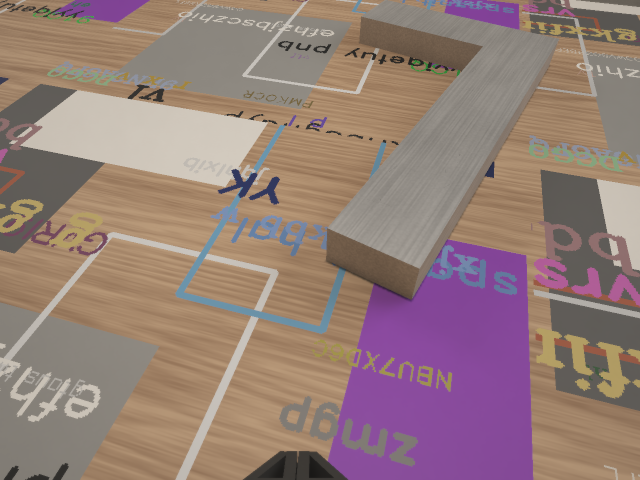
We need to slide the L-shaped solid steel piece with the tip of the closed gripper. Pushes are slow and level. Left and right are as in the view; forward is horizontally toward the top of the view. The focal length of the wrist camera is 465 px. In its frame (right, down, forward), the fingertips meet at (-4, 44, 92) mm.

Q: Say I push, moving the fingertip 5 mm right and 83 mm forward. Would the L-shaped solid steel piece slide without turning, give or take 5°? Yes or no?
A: No

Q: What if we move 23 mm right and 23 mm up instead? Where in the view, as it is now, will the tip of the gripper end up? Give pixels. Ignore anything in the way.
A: (435, 413)

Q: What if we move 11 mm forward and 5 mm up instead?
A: (299, 396)
